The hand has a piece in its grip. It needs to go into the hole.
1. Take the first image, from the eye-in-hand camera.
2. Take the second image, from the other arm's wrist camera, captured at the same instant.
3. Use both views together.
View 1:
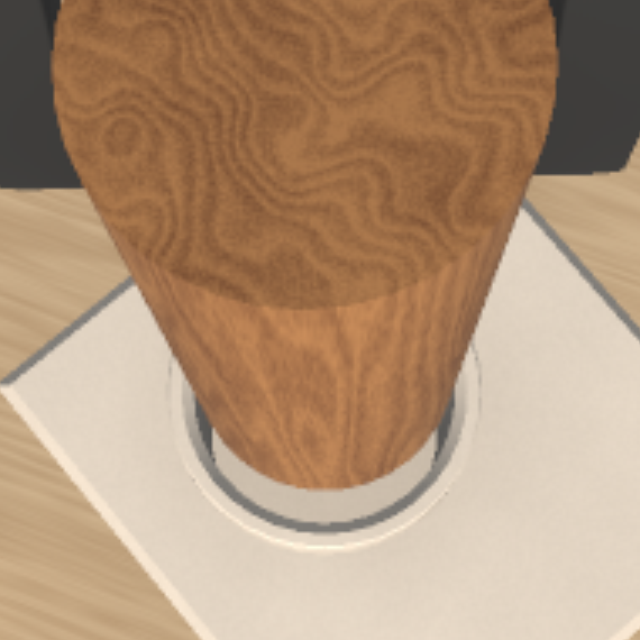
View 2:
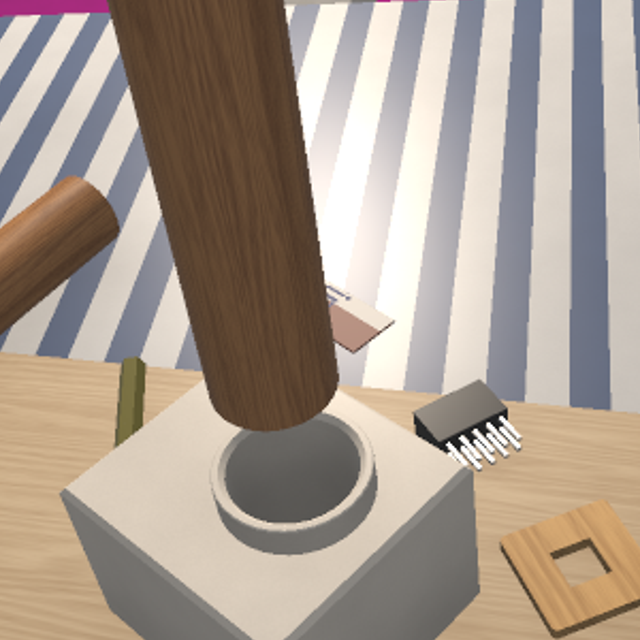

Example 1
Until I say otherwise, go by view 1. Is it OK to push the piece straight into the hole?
Yes. It's lined up and straight, so slide it straight in.
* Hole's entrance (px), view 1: (324, 390)
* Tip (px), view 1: (324, 360)
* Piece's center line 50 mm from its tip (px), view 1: (319, 286)
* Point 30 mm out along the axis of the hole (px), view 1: (324, 358)
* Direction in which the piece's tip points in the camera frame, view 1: [0.04, 0.18, 0.98]
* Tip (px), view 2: (273, 382)
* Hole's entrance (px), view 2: (291, 464)
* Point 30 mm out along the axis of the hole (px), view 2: (274, 384)
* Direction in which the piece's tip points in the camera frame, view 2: [0.11, 0.71, 0.69]
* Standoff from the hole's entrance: 30 mm
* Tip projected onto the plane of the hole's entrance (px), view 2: (291, 463)
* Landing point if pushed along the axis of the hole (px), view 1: (324, 393)
